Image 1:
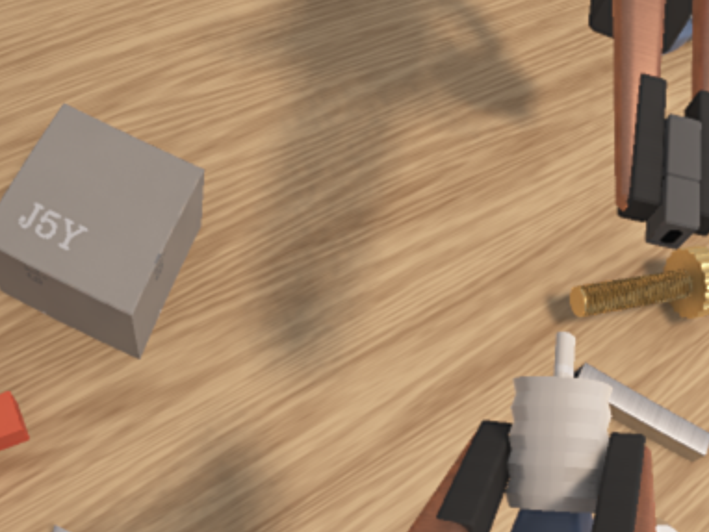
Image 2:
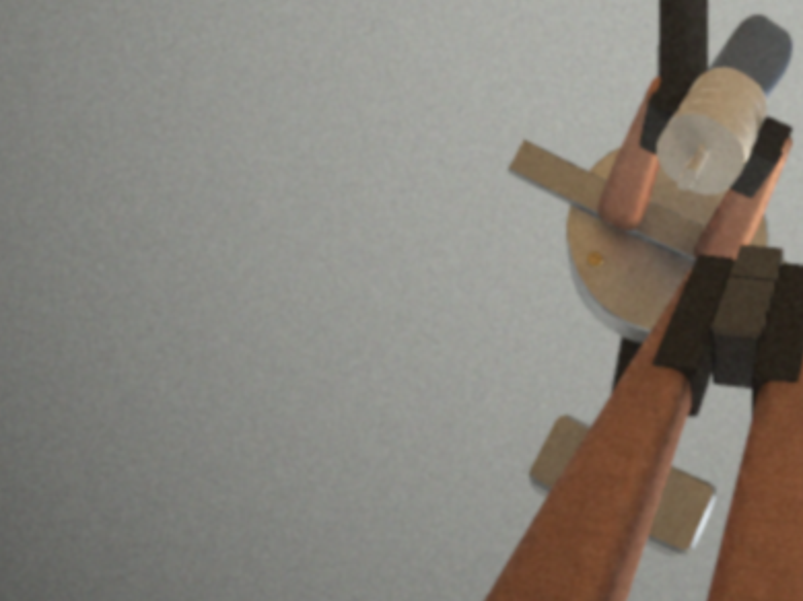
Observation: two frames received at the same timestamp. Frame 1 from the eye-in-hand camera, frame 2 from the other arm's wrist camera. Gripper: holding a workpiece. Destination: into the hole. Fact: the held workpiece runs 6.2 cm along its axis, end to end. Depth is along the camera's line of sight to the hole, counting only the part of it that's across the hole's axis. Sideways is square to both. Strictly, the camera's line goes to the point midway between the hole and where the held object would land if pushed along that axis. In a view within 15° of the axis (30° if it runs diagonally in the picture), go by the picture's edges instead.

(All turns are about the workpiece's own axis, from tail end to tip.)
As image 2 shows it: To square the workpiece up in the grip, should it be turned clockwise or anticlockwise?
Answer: Anticlockwise
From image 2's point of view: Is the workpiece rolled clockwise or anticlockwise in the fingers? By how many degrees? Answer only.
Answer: Clockwise, 9 degrees
